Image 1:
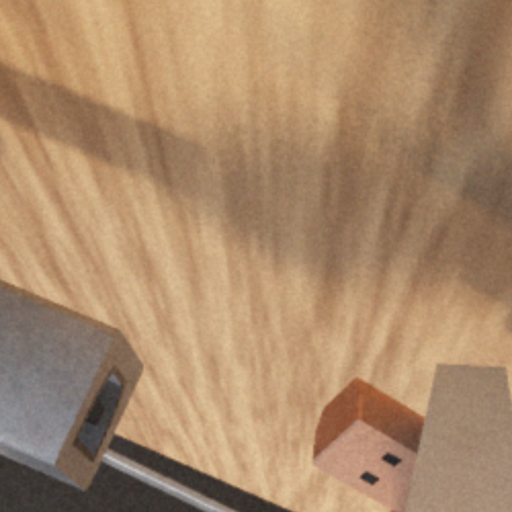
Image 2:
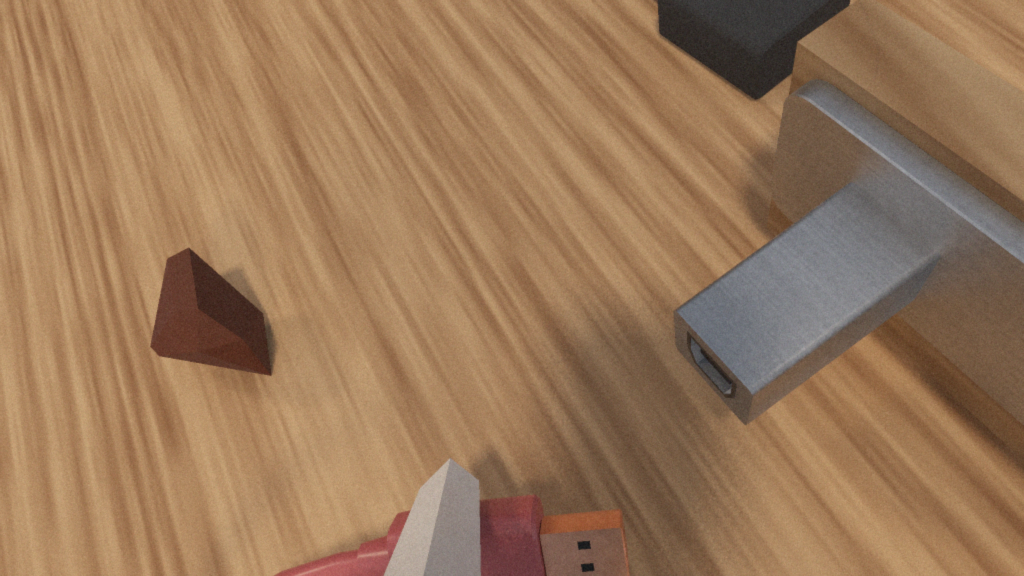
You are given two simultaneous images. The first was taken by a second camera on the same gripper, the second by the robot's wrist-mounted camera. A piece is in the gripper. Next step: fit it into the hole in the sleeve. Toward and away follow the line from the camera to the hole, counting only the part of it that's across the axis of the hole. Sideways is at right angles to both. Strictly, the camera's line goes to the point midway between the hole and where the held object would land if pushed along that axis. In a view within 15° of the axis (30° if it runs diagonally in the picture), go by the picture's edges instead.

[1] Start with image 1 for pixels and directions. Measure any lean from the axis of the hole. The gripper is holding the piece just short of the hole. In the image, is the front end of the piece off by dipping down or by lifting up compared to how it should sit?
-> up

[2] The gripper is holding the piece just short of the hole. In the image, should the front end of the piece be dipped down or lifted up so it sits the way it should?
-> down

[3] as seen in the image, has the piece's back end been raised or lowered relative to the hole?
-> it's been lowered.

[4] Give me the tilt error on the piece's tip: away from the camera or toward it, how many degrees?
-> Toward the camera, 29.5°

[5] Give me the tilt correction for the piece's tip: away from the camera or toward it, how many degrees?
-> Away from the camera, 29.5°

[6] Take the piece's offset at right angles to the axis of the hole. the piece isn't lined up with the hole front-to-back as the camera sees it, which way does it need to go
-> back, away from the camera

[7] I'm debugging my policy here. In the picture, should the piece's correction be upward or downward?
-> Downward
